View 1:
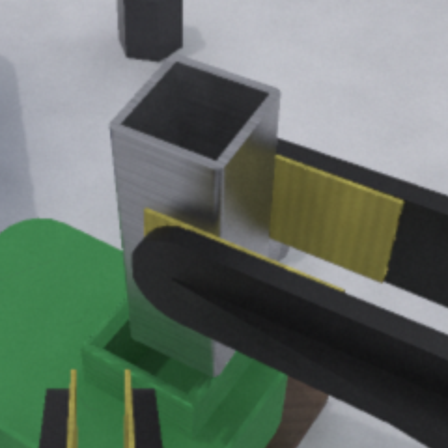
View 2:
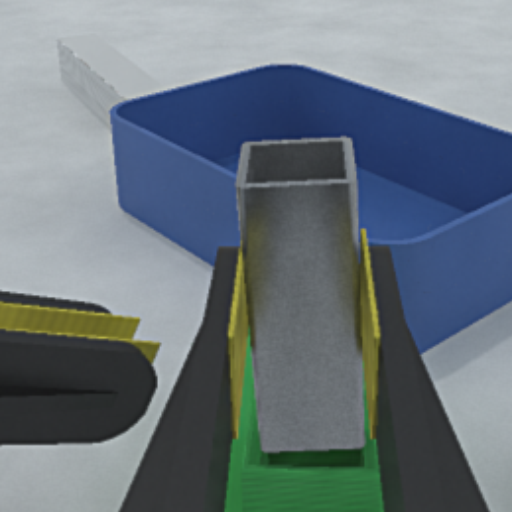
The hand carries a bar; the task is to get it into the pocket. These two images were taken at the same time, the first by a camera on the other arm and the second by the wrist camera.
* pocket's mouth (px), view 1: (172, 331)
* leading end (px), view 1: (197, 321)
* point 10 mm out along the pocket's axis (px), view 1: (172, 299)
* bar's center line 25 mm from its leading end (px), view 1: (196, 238)
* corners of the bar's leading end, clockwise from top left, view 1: (179, 268), (266, 306), (216, 379), (127, 336)
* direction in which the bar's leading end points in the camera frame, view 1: [0.09, 0.60, 0.80]
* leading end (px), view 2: (312, 415)
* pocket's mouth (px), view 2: (313, 424)
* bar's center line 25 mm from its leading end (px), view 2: (305, 308)
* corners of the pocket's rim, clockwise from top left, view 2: (266, 392), (362, 394), (364, 461), (259, 458)
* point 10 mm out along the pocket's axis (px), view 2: (313, 385)
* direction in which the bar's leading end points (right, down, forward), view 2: [0.06, 0.91, 0.41]
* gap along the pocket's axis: 7.2 mm
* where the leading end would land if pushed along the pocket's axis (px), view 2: (311, 444)
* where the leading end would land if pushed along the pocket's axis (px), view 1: (196, 343)
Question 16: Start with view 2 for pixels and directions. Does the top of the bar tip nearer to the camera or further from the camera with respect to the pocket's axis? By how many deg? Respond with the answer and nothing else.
0.2° nearer
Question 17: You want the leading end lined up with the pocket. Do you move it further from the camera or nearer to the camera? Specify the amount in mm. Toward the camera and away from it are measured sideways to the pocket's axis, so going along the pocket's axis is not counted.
5.9 mm further
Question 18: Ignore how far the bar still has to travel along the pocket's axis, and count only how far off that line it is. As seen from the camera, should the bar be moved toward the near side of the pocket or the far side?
far
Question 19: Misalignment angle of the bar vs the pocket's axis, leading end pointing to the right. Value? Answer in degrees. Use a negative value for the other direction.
+3.0
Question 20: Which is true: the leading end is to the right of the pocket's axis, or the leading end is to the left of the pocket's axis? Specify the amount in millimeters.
0.2 mm left
